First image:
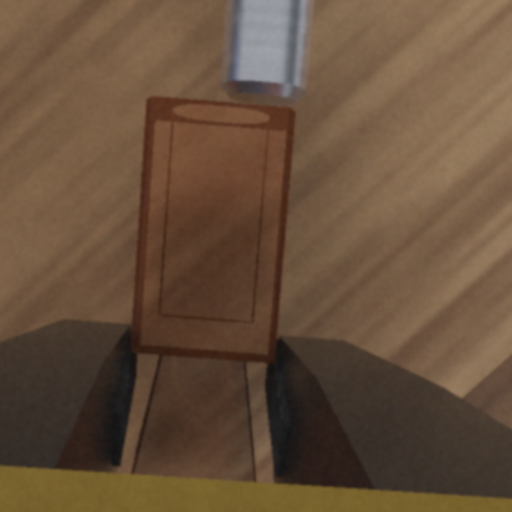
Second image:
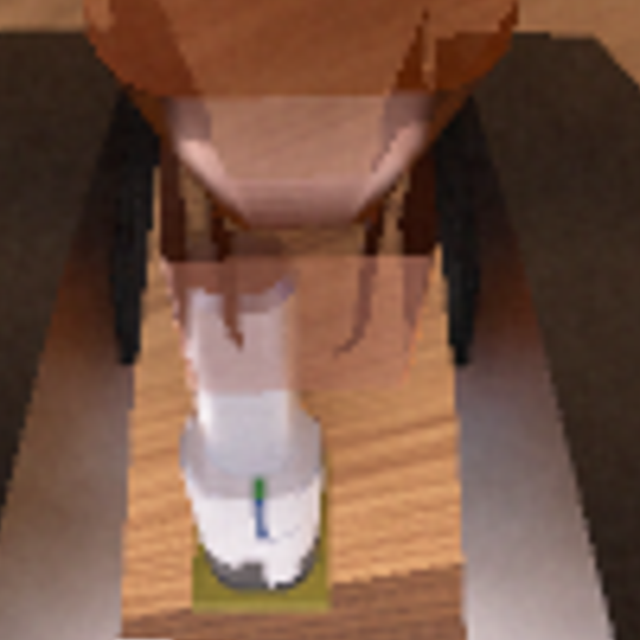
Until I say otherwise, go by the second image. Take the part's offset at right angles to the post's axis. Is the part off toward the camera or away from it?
toward
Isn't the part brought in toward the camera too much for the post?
Yes
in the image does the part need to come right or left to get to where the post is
left
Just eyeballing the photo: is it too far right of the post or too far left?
It's too far right.
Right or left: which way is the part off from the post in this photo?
It's off to the right.
